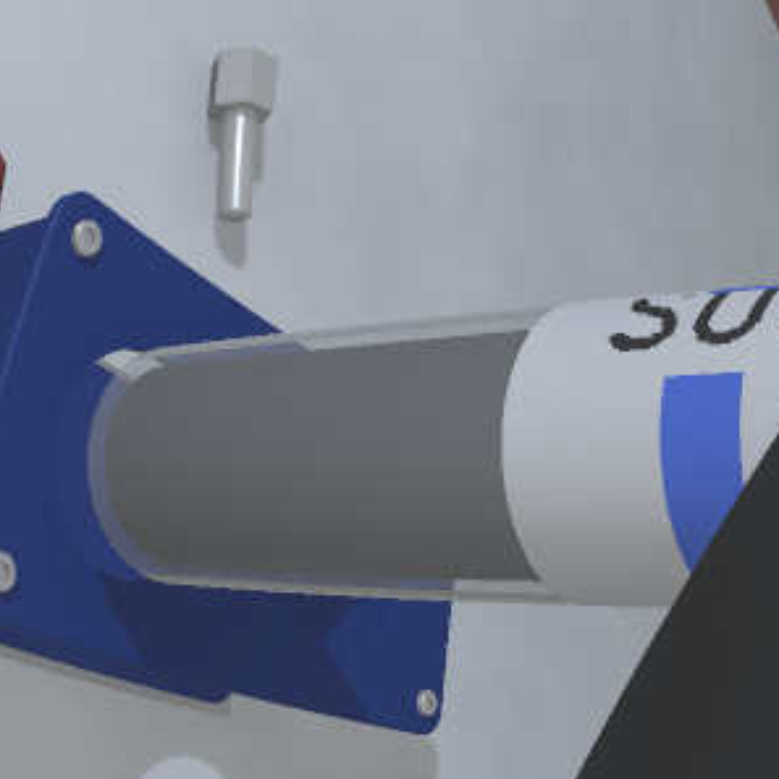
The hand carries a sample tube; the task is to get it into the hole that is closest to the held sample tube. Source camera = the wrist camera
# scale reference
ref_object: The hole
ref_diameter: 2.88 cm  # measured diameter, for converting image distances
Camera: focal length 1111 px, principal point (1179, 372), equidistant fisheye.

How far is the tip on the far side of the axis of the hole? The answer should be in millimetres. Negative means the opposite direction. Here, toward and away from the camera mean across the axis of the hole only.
0
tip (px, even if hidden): (169, 465)
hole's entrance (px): (138, 466)
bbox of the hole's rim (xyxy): [52, 349, 215, 581]
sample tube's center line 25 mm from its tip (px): (294, 462)
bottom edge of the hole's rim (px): (145, 582)
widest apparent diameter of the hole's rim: 233 px
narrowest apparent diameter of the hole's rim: 163 px
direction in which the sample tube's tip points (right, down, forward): [-1.00, 0.05, 0.01]
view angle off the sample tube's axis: 37 degrees
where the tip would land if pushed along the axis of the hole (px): (138, 466)
